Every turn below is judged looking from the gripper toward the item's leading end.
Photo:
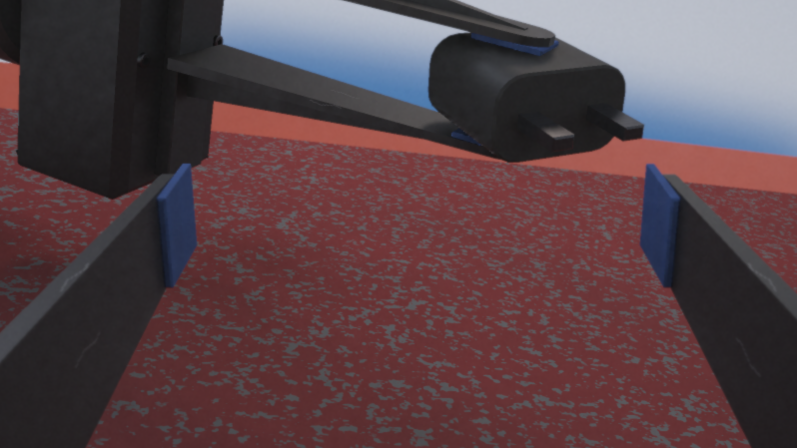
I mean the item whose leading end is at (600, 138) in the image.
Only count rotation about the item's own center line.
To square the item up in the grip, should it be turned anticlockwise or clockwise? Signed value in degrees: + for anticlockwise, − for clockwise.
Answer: 8
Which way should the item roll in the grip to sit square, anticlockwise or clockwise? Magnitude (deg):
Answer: Anticlockwise, 8 degrees
